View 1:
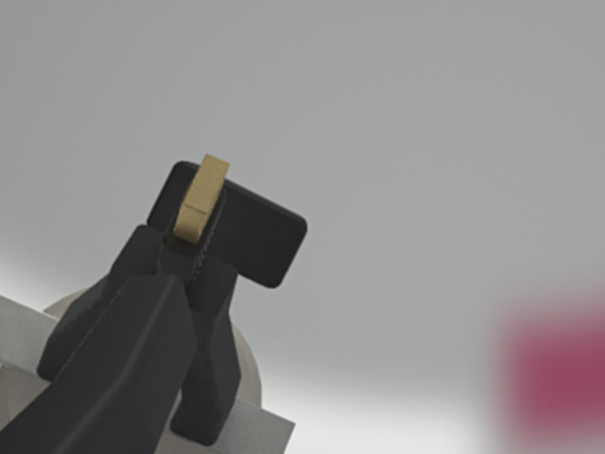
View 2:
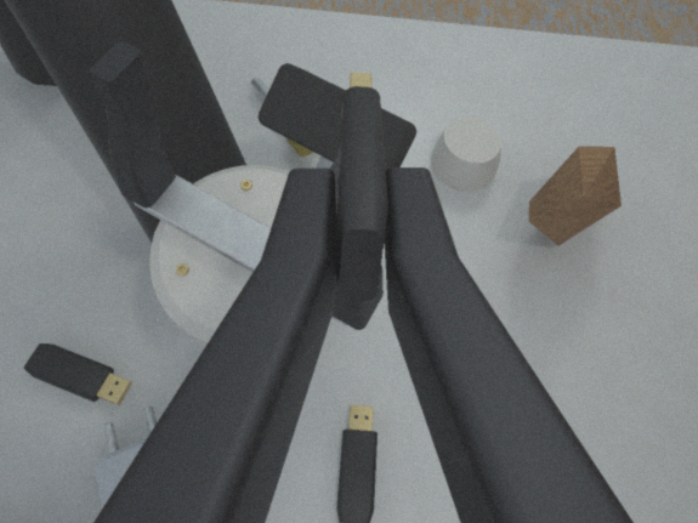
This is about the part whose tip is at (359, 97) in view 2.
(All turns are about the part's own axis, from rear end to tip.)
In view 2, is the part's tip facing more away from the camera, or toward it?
away
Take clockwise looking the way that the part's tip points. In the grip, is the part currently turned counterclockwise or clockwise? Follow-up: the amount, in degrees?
4 deg clockwise
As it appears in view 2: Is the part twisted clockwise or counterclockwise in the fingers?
clockwise
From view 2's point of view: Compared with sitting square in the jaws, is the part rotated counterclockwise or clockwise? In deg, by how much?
4 deg clockwise
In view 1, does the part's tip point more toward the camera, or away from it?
toward
